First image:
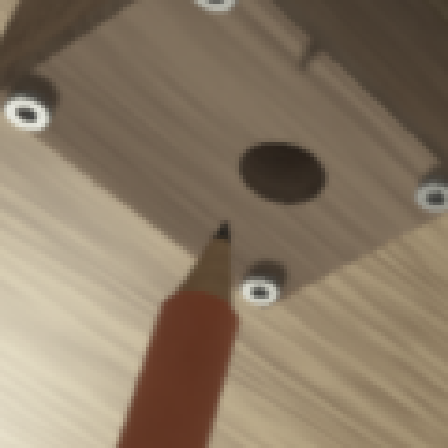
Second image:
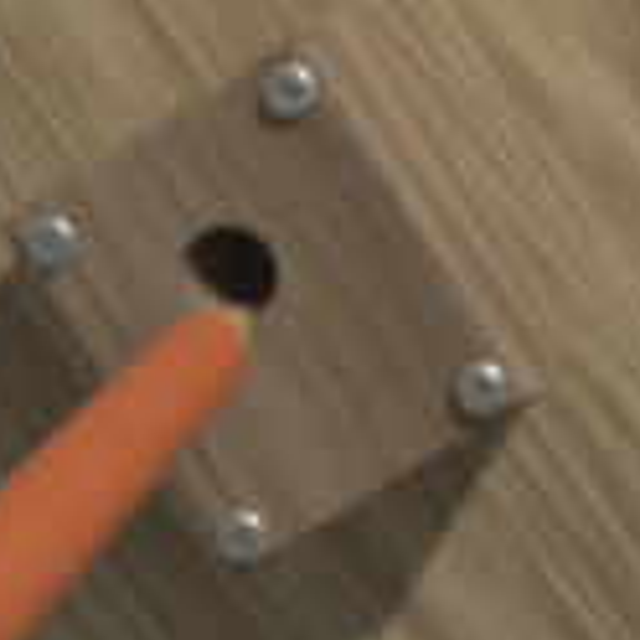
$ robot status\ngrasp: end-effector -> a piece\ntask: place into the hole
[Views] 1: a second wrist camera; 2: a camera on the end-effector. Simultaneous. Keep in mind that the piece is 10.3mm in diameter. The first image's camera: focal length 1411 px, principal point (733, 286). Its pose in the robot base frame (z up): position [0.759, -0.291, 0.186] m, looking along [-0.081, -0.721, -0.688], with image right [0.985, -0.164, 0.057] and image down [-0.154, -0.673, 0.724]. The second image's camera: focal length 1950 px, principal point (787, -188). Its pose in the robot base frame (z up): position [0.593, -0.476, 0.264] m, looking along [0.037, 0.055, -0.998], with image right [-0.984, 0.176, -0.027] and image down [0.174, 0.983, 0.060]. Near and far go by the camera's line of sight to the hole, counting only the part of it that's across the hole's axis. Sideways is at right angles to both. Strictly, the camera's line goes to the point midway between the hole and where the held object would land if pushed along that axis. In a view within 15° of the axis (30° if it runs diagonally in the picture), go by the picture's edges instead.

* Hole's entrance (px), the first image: (282, 173)
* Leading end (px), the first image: (226, 223)
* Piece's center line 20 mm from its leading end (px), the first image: (196, 328)
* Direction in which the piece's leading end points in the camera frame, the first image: [-0.05, -0.72, 0.69]
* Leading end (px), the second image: (249, 308)
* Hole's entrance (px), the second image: (228, 273)
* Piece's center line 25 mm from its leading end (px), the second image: (178, 383)
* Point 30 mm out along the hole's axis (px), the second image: (142, 355)
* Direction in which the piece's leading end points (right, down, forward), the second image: [0.02, -0.06, 1.00]
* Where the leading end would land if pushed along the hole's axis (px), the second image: (276, 280)
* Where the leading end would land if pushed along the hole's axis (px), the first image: (240, 171)
